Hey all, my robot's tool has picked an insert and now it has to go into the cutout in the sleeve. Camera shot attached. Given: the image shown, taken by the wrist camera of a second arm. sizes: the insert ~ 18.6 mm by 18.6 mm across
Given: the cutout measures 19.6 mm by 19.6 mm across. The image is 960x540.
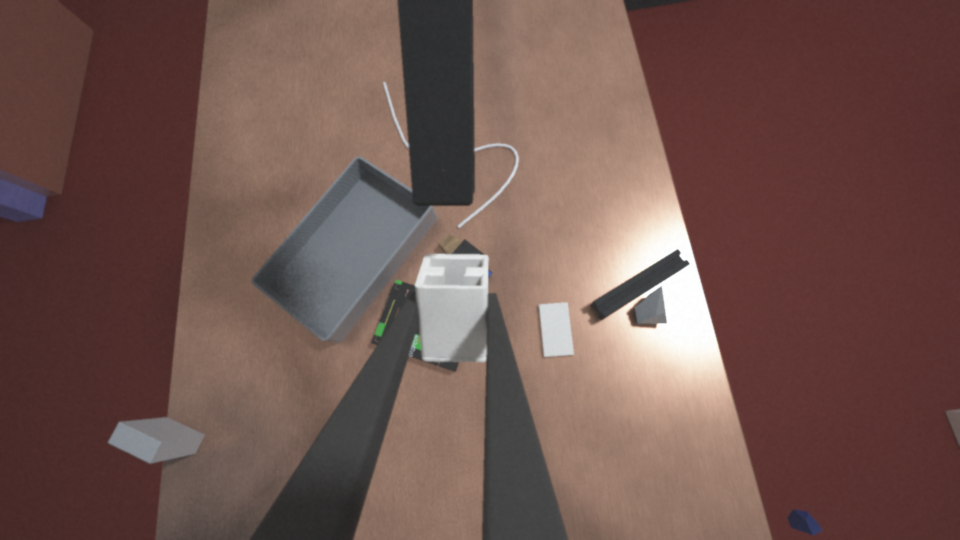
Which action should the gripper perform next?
Swing the insert's tail end 5 degrees nearer to the camera, pivoting on its tip. Move the insert 2 mm to the right and 4 mm nearer to the camera. Then guide it straight in.

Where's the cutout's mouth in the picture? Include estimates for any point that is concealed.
[454, 270]

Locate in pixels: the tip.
[446, 199]

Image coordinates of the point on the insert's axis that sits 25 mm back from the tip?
[442, 119]

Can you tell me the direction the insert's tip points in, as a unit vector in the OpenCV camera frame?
[0.00, 0.91, 0.41]

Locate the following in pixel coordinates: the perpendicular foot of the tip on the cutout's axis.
[451, 203]

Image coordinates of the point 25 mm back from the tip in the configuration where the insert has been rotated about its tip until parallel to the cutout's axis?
[442, 120]

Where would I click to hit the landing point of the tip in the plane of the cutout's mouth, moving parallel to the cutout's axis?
[448, 264]
